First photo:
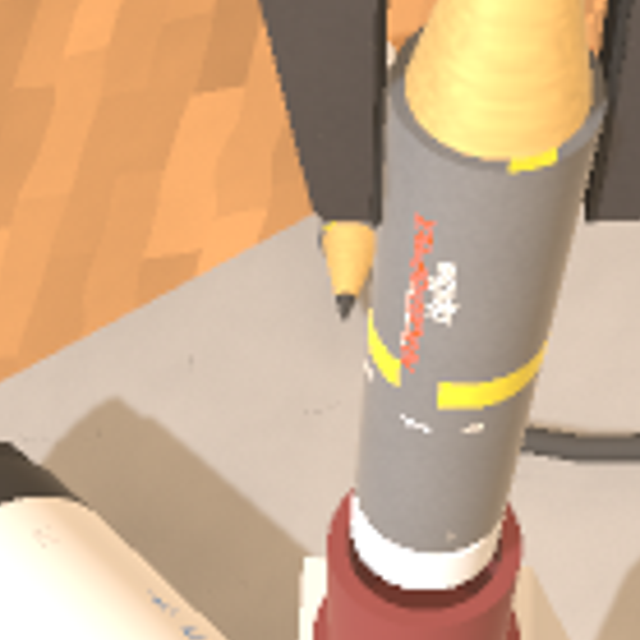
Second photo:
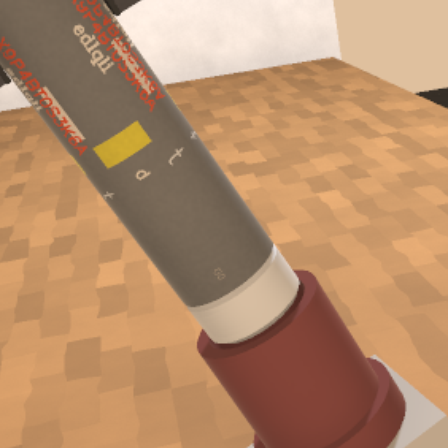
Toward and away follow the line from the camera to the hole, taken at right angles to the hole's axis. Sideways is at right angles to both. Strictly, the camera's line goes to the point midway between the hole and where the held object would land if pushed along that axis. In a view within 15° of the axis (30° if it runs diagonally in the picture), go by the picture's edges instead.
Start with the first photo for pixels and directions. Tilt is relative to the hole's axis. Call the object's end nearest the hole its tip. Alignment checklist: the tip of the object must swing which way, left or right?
right
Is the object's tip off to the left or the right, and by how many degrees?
The left, 2.4°
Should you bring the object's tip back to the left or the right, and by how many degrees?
The right, 2.4°
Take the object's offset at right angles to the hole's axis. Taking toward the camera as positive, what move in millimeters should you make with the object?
1.3 mm
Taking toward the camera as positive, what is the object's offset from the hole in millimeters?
-1.3 mm
